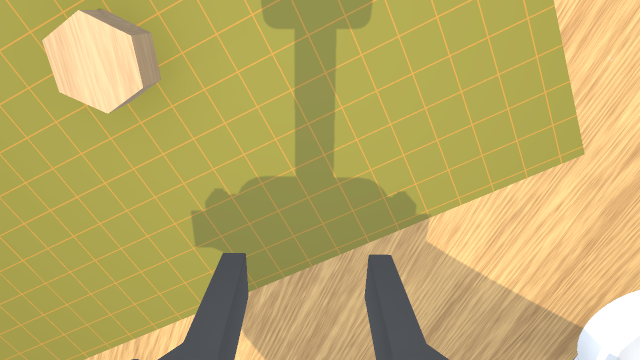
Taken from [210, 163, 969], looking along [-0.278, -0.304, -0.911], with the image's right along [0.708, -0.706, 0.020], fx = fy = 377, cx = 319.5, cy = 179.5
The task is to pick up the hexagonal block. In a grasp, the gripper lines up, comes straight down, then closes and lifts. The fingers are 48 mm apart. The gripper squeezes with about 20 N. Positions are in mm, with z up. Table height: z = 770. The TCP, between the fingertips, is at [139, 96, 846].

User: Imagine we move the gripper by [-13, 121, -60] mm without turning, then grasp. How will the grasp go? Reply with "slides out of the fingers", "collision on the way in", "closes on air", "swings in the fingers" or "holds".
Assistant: holds

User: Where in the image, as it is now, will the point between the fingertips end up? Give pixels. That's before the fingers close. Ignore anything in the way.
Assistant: [99, 61]

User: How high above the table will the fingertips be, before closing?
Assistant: 16 mm
